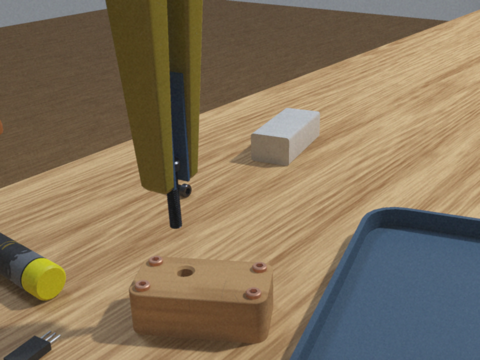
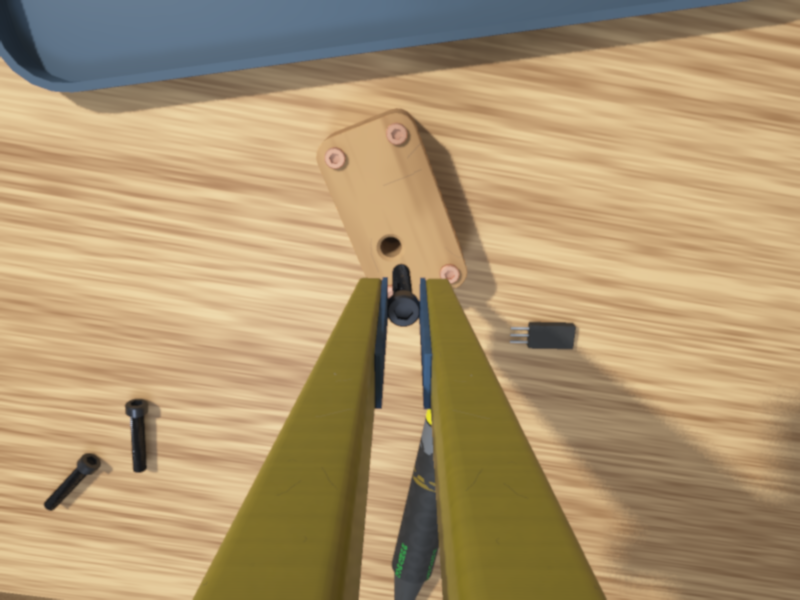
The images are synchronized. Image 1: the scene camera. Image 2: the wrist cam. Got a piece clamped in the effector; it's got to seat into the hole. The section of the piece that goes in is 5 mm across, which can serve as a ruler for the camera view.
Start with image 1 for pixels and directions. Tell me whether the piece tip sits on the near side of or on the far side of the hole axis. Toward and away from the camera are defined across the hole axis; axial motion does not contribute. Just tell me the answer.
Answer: Near side
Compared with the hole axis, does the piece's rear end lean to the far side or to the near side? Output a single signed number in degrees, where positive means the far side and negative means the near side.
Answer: -1
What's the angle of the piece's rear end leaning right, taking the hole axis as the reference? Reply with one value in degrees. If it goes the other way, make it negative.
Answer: -1
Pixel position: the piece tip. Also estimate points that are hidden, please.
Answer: (176, 226)
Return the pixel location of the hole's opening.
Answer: (184, 271)
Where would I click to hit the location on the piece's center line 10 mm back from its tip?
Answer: (173, 203)
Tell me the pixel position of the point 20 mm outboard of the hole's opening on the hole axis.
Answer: (181, 228)
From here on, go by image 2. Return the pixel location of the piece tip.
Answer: (401, 272)
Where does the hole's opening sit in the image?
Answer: (390, 247)
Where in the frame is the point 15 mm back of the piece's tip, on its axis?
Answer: (402, 291)
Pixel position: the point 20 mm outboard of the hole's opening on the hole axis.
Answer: (389, 268)
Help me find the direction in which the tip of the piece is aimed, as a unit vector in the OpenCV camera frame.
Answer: [-0.02, -0.36, 0.93]
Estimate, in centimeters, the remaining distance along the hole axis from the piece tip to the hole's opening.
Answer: 2.24 cm
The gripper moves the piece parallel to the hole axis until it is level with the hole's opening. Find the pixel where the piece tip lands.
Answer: (401, 248)
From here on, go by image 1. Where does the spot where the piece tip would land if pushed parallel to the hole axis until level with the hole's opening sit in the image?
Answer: (179, 274)
